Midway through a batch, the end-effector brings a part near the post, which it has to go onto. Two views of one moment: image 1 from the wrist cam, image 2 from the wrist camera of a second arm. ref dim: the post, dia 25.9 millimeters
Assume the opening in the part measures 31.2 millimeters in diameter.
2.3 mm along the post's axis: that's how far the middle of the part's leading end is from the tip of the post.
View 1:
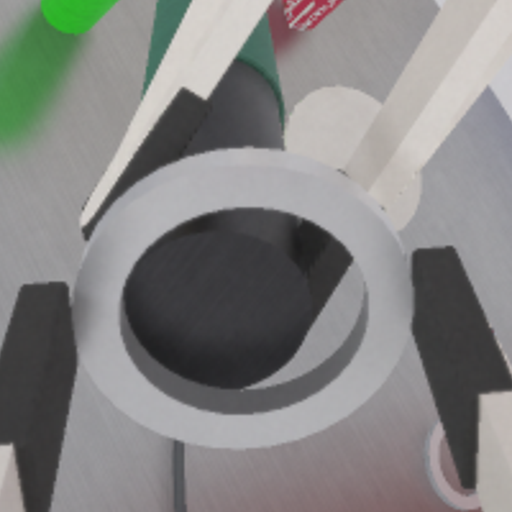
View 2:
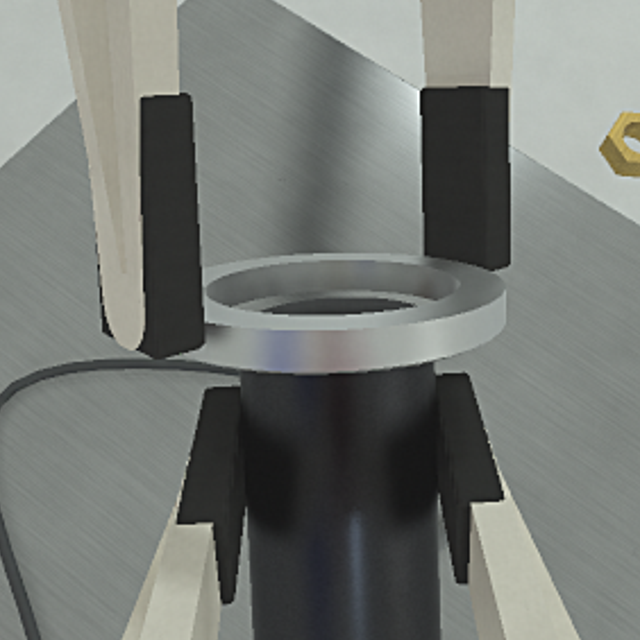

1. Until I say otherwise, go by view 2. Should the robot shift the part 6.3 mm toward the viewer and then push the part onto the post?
Not yet. That move goes the wrong way. Shift the part 6.3 mm away from the viewer. Then slide it straight on.
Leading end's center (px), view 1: [245, 292]
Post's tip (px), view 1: [215, 315]
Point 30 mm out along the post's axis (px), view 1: [218, 506]
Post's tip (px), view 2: [336, 321]
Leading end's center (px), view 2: [334, 318]
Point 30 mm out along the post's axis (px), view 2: [328, 95]
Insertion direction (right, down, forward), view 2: [0.03, 0.99, 0.11]
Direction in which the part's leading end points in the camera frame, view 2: [0.01, 1.00, 0.09]
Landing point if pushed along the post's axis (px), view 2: [335, 336]
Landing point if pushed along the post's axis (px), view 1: [244, 282]

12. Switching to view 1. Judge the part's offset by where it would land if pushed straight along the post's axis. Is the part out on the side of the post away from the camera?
No

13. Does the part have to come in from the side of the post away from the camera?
No
